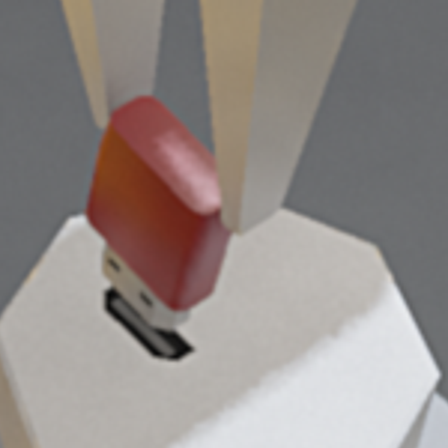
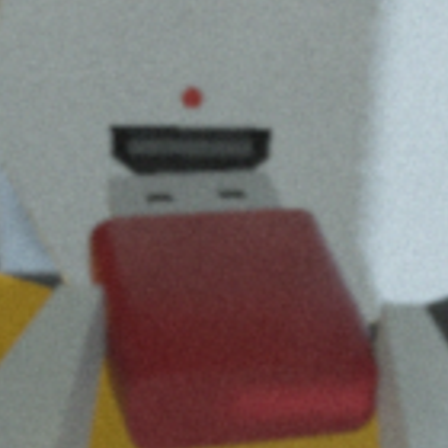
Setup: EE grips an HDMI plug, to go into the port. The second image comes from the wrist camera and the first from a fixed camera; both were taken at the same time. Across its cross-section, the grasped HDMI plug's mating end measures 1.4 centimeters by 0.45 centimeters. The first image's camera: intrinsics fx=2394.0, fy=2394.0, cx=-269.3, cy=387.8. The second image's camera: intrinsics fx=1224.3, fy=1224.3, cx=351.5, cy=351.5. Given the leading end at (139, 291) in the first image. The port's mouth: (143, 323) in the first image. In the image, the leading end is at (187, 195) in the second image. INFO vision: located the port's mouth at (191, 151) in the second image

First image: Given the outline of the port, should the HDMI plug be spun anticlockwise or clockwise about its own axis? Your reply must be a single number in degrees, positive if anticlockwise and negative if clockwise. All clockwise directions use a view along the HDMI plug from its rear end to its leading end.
0

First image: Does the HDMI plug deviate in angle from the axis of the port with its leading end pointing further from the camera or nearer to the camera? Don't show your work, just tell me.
Further

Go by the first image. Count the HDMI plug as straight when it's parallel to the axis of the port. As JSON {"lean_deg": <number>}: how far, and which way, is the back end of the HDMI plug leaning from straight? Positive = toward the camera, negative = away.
{"lean_deg": 5}

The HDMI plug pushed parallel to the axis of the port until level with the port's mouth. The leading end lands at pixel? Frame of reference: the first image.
(135, 323)

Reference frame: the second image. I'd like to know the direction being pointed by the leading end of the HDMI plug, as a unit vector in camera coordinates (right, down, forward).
[-0.26, -0.58, 0.77]

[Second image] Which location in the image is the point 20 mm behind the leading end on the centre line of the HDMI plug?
(229, 323)

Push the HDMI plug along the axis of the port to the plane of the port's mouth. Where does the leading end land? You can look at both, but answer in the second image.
(184, 159)

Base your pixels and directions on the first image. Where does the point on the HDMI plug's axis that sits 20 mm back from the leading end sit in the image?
(162, 202)

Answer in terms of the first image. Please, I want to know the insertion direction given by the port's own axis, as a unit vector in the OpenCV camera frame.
[0.07, 0.58, 0.81]

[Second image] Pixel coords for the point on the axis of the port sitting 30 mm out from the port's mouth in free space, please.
(208, 338)

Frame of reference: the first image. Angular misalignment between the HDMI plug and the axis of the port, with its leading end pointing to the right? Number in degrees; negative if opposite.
-5

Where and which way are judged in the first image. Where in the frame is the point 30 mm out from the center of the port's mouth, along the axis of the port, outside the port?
(160, 172)

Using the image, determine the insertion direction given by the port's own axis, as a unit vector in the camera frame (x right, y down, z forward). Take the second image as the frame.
[-0.15, -0.58, 0.80]

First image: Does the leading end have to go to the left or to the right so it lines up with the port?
Right

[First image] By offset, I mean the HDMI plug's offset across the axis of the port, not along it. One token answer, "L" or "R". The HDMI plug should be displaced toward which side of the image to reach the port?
R

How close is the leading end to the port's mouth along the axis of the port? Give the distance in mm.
6.8 mm
